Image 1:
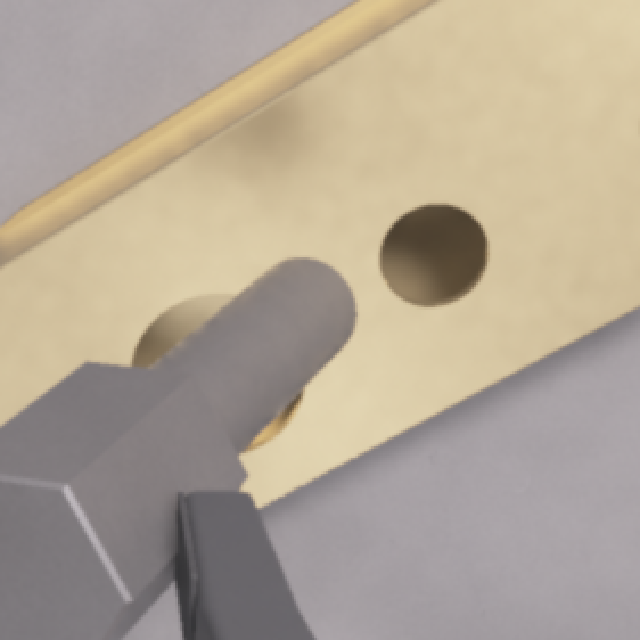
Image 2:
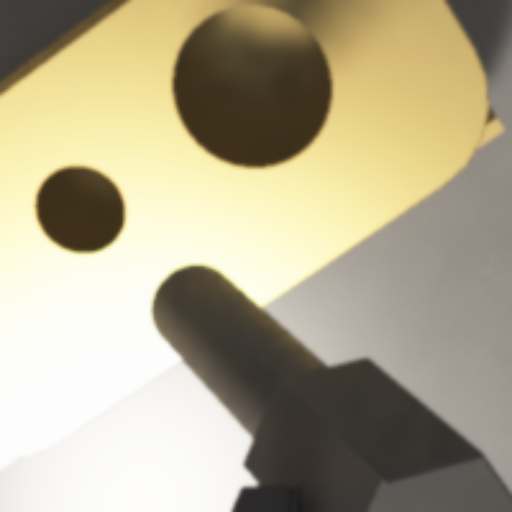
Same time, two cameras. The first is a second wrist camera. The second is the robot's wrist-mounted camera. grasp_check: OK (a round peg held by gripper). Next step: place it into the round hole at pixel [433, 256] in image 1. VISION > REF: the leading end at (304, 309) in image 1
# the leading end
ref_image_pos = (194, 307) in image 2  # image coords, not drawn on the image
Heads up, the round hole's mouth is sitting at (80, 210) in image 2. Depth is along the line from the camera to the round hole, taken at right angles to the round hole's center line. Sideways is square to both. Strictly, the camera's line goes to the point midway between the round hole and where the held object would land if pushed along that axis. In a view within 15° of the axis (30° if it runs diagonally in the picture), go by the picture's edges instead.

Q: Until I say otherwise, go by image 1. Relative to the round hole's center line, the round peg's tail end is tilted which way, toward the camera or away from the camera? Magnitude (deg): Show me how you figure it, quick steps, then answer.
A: Leading end at (304, 309)
50 mm back along its center line: (180, 424)
If it were straight, that would be at (326, 446)
The difference has a component of 49.4 px toward the camera
At about 7.19 px/mm, that's 49.4 / 7.19 = 6.9 mm
Its tail end leans asin(6.9 / 50) = 8° that way, so its leading end points away from the camera
Final answer: toward, 8 degrees

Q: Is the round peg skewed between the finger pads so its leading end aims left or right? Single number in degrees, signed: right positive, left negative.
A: 26

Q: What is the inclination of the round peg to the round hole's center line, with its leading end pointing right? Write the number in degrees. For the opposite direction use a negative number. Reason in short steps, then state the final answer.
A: Leading end at (304, 309)
50 mm back along its center line: (180, 424)
If it were straight, that would be at (326, 446)
The difference has a component of 134.6 px left
At about 7.88 px/mm, that's 134.6 / 7.88 = 17.1 mm
Its tail end leans asin(17.1 / 50) = 20° that way, so its leading end points right
Final answer: 20

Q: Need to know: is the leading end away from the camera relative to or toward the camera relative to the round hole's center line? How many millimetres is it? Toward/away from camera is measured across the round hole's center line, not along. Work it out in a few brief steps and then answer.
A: Image 1: leading end at (304, 309), round hole at (433, 256)
Image 2: leading end at (194, 307), round hole at (80, 210)
Let g be the gap along the axis, d the offset away from image 1's camera, and s the offset to the right in image 1
s ≈ -22.1 mm
In image 1 it looks 0.3 mm out along the axis: 0.34 g + 0.94 d + 0.1 s = 0.3
In image 2 it looks 6.7 mm out along the axis: 0.3 g - 0.64 d + 0.71 s = 6.7
Solving: g = 45.3 mm, d = -13.7 mm
Final answer: toward, 13.7 mm
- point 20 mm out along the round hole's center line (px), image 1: (448, 294)
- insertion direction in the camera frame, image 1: [0.08, -0.45, 0.89]
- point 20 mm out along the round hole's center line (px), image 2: (67, 238)
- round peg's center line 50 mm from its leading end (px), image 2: (297, 409)
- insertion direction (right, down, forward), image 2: [-0.08, -0.46, 0.88]
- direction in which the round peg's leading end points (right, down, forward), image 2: [-0.44, -0.43, 0.79]
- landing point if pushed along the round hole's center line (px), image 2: (206, 235)
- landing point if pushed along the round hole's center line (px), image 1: (290, 220)

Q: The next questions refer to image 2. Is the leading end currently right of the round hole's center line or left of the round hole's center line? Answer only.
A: right

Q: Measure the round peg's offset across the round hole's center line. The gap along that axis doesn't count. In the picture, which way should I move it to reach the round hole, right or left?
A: left
